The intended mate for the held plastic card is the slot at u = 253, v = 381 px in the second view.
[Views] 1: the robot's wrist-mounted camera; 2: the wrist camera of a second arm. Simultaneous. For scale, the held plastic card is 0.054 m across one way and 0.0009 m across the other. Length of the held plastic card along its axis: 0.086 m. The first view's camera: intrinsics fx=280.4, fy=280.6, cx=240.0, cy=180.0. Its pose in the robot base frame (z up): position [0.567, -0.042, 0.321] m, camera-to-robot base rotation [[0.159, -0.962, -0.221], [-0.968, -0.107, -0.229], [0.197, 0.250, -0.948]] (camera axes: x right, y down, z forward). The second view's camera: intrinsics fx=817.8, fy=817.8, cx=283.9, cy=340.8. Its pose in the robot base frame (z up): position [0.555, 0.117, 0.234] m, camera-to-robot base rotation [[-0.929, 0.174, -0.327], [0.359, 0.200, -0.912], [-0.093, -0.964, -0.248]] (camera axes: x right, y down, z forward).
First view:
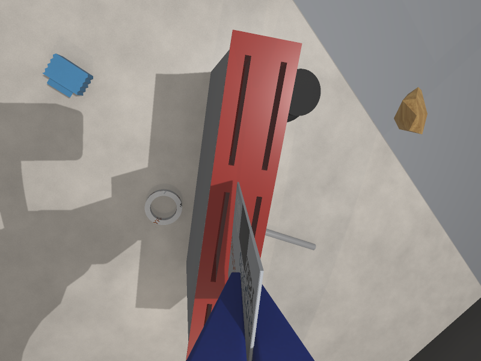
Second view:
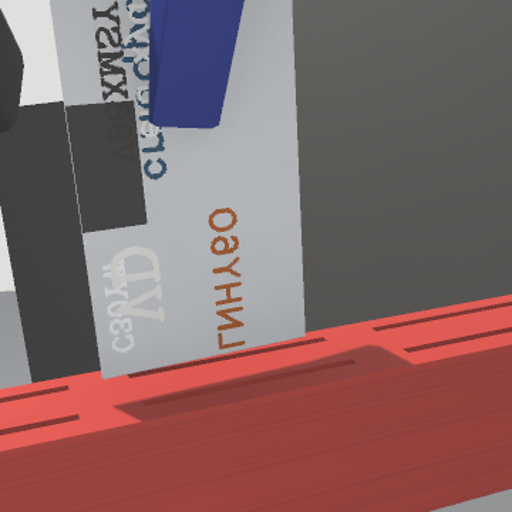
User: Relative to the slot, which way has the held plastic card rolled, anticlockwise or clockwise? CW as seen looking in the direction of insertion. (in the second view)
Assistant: Anticlockwise
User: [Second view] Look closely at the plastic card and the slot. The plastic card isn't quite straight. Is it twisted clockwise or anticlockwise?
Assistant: anticlockwise
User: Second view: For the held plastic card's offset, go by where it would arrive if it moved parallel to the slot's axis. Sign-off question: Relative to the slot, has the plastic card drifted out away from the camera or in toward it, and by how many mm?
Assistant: Out away from the camera, 3.2 mm
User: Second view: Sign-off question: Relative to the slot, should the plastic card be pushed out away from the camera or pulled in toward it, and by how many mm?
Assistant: In toward the camera, 3.2 mm
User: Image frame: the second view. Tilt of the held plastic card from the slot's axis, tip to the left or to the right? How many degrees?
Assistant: 0.0 degrees
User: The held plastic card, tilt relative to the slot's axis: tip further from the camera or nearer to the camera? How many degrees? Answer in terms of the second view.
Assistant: 0.0 degrees
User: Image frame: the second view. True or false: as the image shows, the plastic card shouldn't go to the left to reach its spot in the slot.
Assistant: True
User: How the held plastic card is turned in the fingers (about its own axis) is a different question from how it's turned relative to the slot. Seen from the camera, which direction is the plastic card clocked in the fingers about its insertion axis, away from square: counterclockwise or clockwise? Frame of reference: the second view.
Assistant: clockwise
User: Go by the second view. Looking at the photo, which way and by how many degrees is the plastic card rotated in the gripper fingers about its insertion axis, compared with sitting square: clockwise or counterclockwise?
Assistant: clockwise, 3.2°
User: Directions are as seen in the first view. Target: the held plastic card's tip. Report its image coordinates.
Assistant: (233, 229)
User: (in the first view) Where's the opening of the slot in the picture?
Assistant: (219, 238)
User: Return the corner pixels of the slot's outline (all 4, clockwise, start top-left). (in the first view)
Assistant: (224, 191), (229, 192), (215, 282), (210, 281)
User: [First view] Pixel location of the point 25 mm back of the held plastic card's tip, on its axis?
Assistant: (235, 251)
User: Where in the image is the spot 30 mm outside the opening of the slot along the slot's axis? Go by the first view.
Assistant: (219, 266)
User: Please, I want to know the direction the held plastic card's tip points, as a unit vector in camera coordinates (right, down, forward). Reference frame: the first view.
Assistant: [-0.07, -0.23, 0.97]
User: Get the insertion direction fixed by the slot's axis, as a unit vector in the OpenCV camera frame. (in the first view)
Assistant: [-0.07, -0.23, 0.97]
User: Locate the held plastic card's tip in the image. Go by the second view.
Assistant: (208, 356)
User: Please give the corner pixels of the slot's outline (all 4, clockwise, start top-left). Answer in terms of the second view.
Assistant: (142, 401), (351, 359), (356, 363), (145, 406)
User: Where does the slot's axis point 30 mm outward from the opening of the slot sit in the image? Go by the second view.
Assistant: (246, 266)
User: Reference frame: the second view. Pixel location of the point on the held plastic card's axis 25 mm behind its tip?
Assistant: (200, 260)
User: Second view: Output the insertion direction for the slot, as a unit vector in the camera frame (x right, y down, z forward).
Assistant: [0.05, 0.93, 0.36]
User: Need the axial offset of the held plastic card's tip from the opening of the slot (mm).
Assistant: 6.3
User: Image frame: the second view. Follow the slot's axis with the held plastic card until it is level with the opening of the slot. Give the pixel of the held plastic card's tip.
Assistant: (210, 379)
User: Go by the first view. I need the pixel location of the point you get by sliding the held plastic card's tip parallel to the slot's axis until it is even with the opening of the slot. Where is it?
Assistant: (232, 224)
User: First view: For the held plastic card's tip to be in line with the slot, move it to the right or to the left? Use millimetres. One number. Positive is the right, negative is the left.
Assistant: -7.9
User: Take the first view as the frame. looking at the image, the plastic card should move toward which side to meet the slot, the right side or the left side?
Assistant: the left side
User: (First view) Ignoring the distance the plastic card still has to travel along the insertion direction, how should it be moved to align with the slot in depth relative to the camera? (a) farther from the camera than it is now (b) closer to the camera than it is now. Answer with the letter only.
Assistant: a
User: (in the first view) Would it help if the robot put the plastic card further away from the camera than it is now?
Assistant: Yes
